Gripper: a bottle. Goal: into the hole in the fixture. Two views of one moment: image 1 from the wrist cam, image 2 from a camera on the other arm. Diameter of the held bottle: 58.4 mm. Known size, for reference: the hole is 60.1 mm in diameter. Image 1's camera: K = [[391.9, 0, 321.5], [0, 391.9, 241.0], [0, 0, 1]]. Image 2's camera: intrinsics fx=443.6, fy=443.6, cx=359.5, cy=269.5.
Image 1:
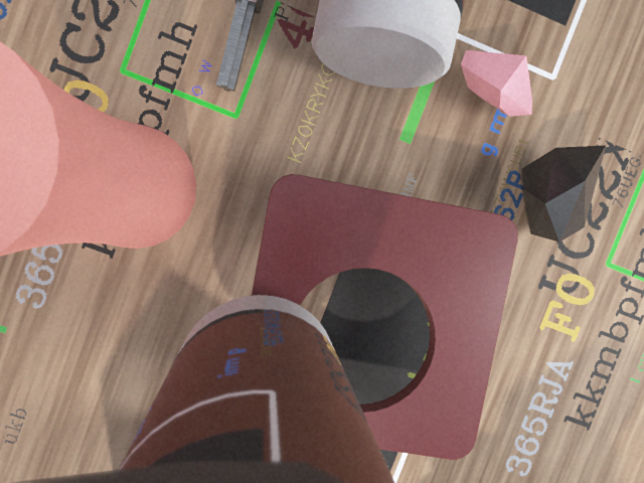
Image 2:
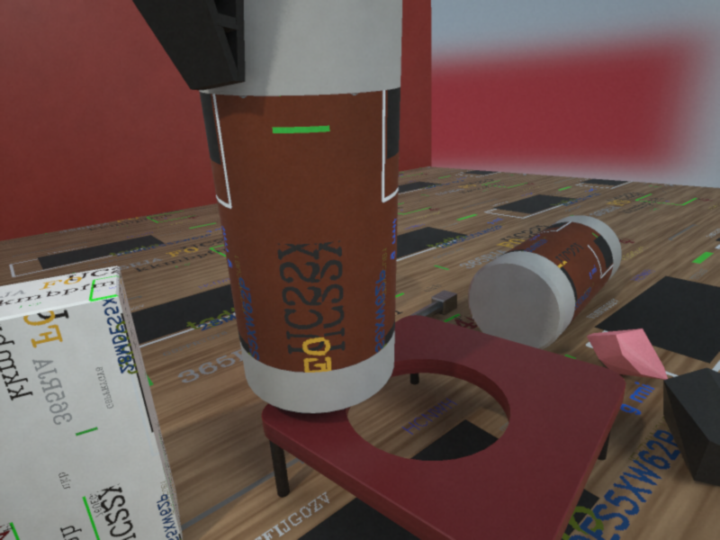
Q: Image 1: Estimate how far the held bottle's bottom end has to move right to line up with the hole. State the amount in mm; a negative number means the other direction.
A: 42.3

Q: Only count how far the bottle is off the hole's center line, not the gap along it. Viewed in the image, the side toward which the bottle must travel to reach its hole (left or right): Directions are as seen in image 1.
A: Right

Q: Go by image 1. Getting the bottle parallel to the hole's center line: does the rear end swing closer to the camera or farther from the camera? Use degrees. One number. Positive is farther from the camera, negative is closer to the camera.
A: -5.0

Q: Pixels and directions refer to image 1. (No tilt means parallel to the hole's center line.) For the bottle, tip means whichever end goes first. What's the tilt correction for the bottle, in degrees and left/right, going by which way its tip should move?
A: 4.6° right

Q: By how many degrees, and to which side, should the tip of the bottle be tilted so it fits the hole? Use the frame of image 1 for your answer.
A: 4.6° to the right

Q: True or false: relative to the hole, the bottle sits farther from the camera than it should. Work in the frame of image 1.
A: True

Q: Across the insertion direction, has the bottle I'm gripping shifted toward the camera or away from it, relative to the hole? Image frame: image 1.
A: It has shifted away from the camera.
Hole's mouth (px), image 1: (363, 340)
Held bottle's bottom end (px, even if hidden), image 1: (258, 368)
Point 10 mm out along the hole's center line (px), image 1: (367, 348)
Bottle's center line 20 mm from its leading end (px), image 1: (258, 395)
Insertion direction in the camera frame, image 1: [-0.06, -0.05, 1.00]
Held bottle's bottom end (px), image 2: (320, 363)
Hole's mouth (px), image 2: (425, 401)
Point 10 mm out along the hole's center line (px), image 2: (425, 378)
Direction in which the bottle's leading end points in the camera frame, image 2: [0.01, 0.90, 0.44]
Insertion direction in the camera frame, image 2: [0.06, 0.94, 0.34]
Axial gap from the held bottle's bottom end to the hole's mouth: 9.5 mm
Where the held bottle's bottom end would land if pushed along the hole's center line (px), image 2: (322, 383)
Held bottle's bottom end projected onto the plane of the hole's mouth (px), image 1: (260, 359)
